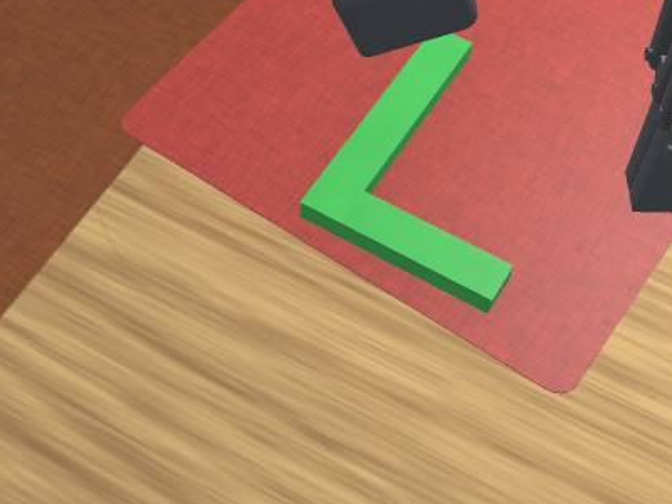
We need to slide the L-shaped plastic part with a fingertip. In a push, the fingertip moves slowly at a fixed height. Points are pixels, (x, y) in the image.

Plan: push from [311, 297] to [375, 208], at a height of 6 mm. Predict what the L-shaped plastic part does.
It slides along with almost no turn.

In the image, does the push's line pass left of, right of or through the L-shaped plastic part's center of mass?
Through it

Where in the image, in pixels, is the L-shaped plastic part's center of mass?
[401, 169]

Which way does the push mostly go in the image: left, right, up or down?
up
